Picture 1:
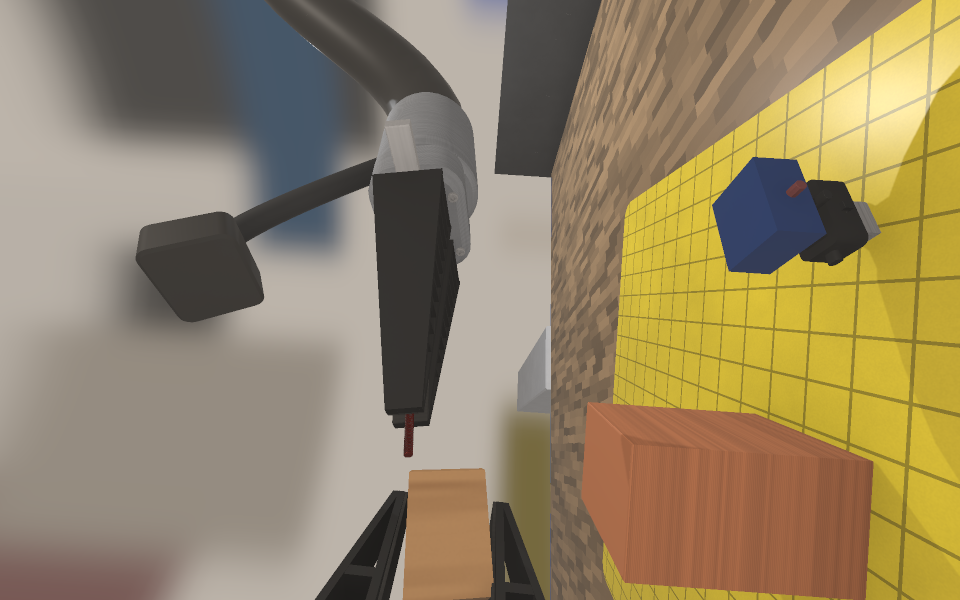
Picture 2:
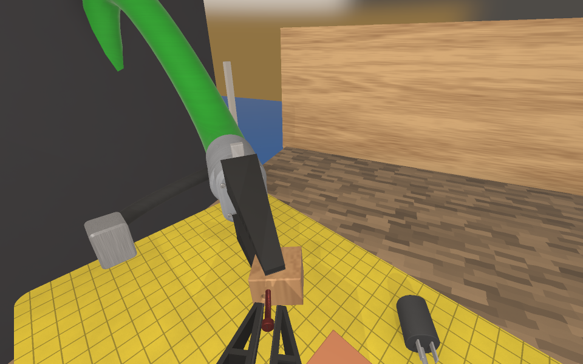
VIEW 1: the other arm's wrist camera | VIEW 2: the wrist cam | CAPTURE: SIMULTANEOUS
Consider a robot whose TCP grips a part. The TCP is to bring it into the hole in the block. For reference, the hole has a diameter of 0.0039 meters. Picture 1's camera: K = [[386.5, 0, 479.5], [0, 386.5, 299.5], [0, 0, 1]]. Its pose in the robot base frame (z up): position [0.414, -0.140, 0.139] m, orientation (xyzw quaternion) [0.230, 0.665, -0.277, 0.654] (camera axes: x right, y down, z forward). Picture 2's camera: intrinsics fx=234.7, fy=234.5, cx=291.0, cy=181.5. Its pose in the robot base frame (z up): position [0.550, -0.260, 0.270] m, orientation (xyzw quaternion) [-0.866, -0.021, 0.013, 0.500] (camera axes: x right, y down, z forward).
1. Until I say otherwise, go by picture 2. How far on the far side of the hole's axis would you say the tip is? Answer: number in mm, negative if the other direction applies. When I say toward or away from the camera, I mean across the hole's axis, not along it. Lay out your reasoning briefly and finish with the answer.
Picture 2: tip at (268, 291), hole at (264, 297)
Picture 1: tip at (408, 455), hole at (455, 477)
Let g be the gap along the axis, d the offset away from picture 2's camera, and s the offset to the right in picture 2
s ≈ 1.2 mm
In picture 2 it looks -3.1 mm out along the axis: 0.76 g + 0.65 d = -3.1
In picture 1 it looks -14.2 mm across the axis (right is positive): 0.99 d + 0.16 s = -14.2
Solving: g = 8.4 mm, d = -14.5 mm
Final answer: -14.5

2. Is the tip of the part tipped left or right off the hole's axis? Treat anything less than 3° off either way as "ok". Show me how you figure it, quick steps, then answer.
Tip at (268, 291)
20 mm back along its center line: (267, 326)
If it were straight, that would be at (261, 327)
The difference has a component of 5.8 px right
At about 2.25 px/mm, that's 5.8 / 2.25 = 2.6 mm
Its rear end leans asin(2.6 / 20) = 7° that way, so its tip points left
Final answer: Left

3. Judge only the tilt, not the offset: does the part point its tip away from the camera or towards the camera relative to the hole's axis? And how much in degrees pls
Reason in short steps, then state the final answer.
If it were straight, the part would be seen about 48° from end-on
It's seen about 46° from end-on
Its rear end leans 48 - 46 = 2° towards the camera, so its tip points away from the camera
Final answer: Away, 2°
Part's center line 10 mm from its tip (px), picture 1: (409, 426)
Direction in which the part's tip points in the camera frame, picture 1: [0.10, 0.65, -0.76]
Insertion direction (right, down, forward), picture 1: [0.07, 0.74, -0.66]
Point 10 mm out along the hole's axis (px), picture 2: (262, 312)
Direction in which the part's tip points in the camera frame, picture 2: [-0.09, -0.36, 0.93]
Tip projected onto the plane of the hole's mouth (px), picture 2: (270, 278)
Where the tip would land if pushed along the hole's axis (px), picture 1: (406, 484)
